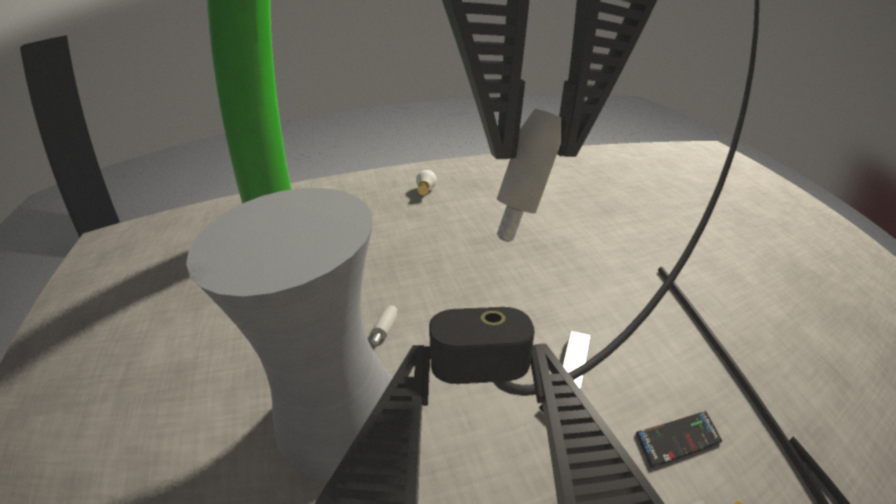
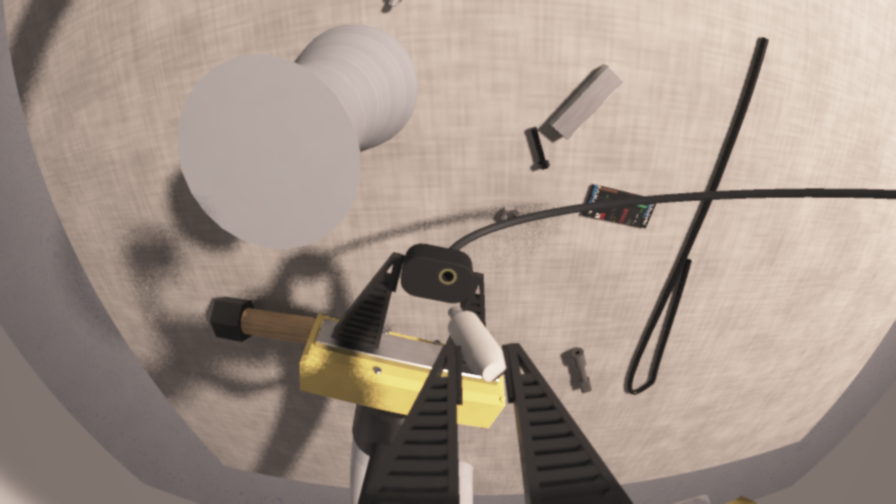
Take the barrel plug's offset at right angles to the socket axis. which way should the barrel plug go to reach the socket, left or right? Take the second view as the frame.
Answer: left
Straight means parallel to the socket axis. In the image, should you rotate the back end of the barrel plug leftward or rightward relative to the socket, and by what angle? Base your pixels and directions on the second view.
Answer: Leftward, 18°
